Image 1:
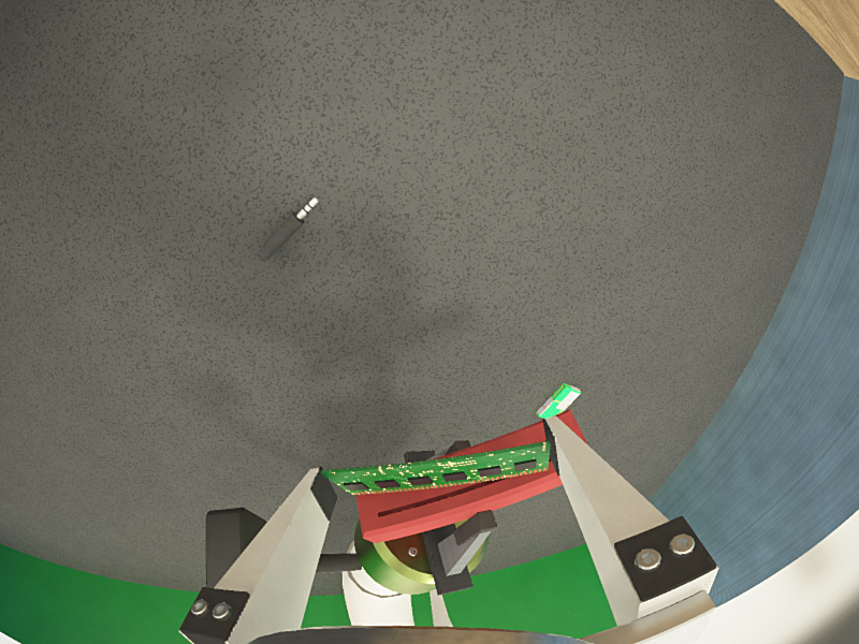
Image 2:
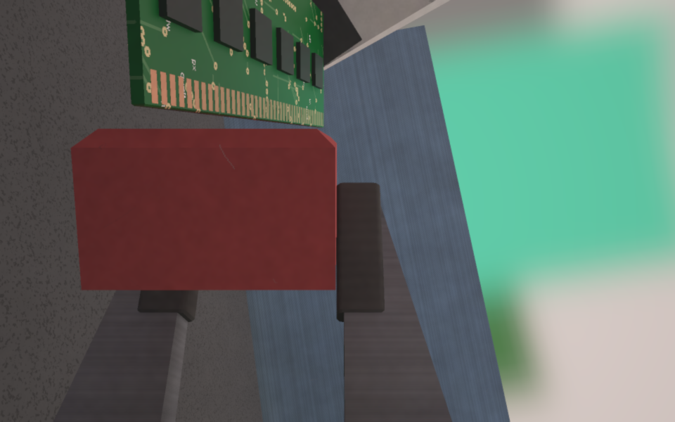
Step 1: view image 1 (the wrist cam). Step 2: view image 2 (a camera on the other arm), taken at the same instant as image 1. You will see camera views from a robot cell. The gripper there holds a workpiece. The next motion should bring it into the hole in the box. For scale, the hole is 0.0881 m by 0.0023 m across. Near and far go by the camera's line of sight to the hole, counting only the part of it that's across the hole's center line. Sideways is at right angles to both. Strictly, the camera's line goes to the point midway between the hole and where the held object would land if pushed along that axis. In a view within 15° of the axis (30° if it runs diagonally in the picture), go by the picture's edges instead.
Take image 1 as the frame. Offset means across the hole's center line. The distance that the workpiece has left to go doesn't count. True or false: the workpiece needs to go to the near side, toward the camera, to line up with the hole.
True

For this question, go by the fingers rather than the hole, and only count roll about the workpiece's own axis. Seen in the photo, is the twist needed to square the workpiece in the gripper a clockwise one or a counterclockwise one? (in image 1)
It's a counterclockwise twist.

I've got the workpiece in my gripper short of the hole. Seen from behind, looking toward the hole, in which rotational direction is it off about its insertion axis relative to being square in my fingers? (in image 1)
Clockwise

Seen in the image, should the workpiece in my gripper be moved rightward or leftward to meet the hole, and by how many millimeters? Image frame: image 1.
Rightward, 9 mm

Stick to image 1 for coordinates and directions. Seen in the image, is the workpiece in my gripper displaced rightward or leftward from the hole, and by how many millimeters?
Leftward, 9 mm

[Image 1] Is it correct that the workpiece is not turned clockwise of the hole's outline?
No

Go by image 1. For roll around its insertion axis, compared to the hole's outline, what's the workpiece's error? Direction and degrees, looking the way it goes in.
Clockwise 11.0°

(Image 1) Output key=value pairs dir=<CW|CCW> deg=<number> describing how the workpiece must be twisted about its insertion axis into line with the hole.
dir=CCW deg=11.0
